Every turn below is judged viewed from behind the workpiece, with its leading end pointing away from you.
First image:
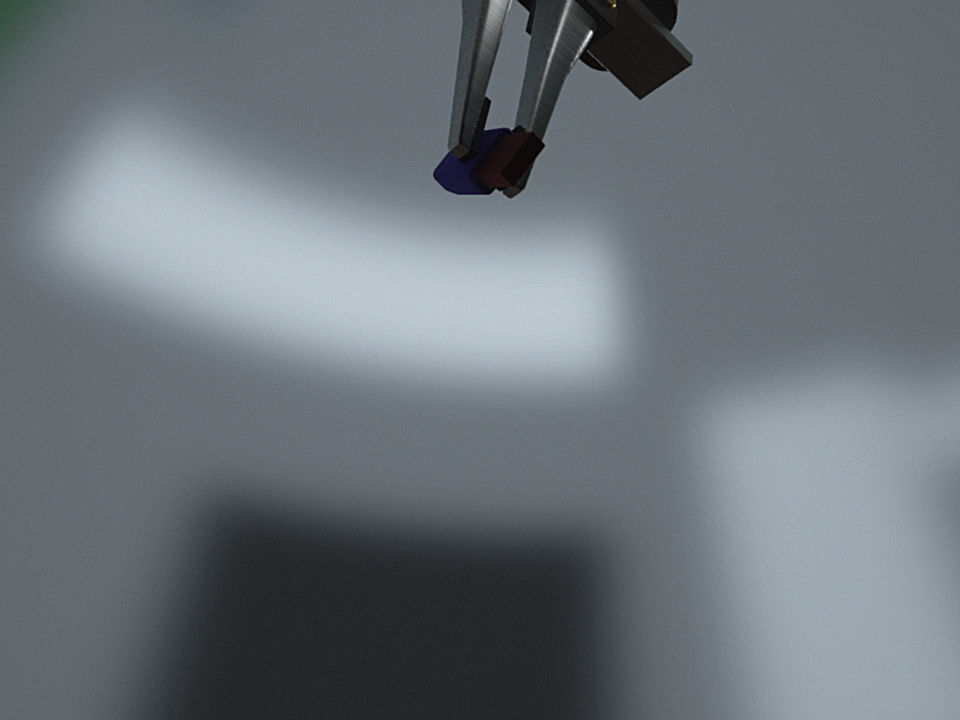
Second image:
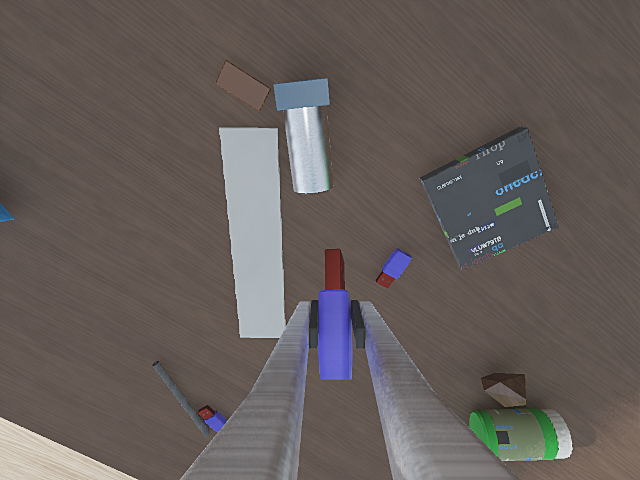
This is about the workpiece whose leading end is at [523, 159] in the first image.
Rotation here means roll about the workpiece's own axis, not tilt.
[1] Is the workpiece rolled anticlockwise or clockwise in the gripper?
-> anticlockwise
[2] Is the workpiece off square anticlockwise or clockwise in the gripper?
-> anticlockwise
